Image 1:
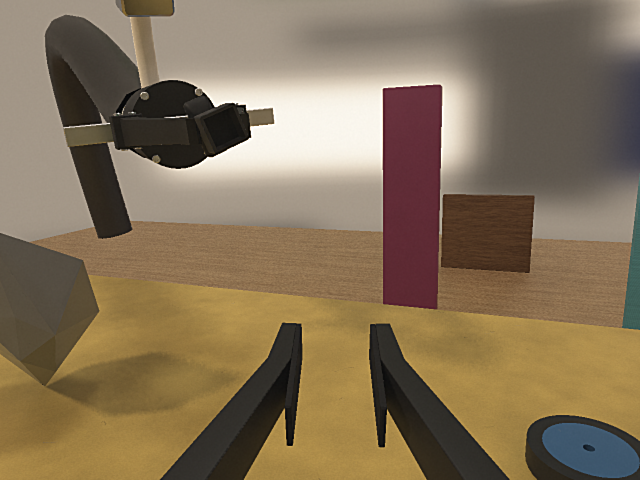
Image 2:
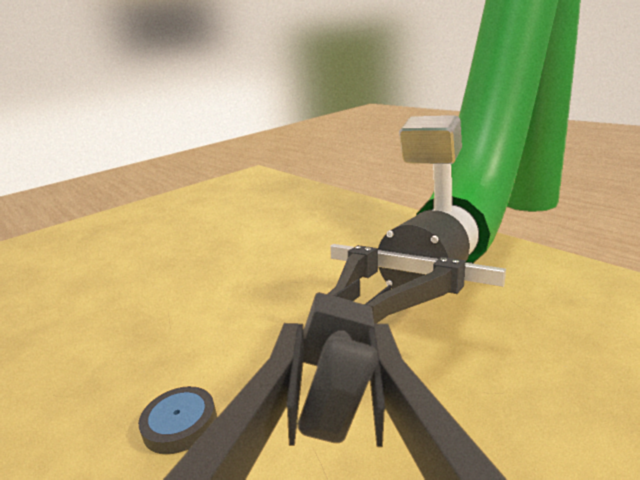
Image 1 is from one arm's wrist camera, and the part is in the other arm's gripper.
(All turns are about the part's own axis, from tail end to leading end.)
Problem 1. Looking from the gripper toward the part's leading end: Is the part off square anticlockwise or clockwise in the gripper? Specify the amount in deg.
17 degrees clockwise
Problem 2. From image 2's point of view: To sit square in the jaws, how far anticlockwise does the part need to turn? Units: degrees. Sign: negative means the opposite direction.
17
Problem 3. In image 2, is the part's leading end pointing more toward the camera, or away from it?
away
